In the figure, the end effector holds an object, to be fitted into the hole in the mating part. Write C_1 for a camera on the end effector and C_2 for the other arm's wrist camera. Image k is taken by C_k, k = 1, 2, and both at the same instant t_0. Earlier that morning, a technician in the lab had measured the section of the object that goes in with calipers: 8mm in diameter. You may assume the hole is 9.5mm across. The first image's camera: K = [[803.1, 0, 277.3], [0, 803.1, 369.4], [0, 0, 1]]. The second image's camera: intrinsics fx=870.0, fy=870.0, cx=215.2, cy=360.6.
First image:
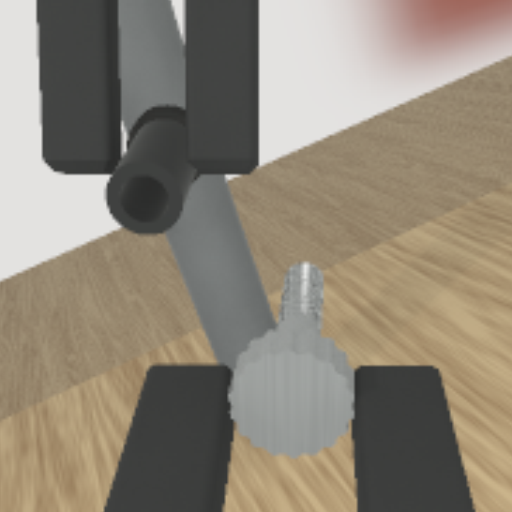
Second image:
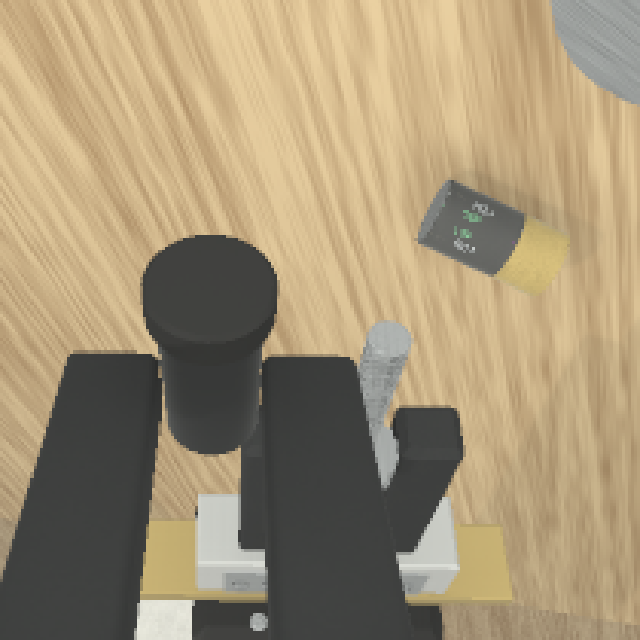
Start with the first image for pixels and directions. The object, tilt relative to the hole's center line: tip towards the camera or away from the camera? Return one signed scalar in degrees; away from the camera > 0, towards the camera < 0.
+2

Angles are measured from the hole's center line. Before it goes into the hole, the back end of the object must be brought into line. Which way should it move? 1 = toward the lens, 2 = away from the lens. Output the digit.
2
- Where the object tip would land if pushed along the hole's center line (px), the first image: [304, 277]

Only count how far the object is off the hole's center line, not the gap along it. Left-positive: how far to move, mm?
34 mm

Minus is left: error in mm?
34 mm
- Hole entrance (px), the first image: [144, 199]
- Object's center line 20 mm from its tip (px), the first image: [299, 326]
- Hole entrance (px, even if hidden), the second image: [211, 414]
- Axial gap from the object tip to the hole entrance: 1 mm

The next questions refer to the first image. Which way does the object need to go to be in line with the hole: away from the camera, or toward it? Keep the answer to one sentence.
It needs to go toward the camera.

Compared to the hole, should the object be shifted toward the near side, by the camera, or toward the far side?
Toward the near side, 8 mm.
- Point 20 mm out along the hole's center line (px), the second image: [212, 468]
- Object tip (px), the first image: [304, 279]

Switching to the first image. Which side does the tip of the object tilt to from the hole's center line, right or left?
Right

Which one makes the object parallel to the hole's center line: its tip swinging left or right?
Left
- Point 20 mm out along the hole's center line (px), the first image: [123, 242]
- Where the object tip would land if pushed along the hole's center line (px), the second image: [391, 333]
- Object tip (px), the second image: [390, 337]

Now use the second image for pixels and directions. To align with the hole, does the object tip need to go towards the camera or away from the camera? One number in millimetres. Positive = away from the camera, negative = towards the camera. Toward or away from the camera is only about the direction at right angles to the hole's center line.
-21
